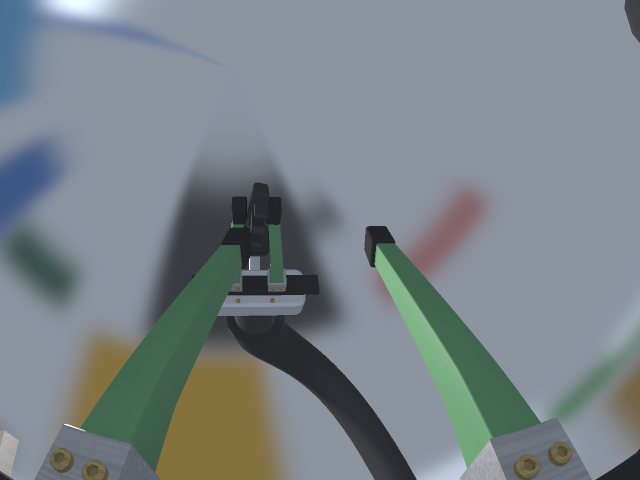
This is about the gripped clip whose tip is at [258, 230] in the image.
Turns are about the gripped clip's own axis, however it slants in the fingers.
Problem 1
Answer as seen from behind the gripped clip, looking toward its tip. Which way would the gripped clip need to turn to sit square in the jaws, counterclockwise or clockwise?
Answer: clockwise
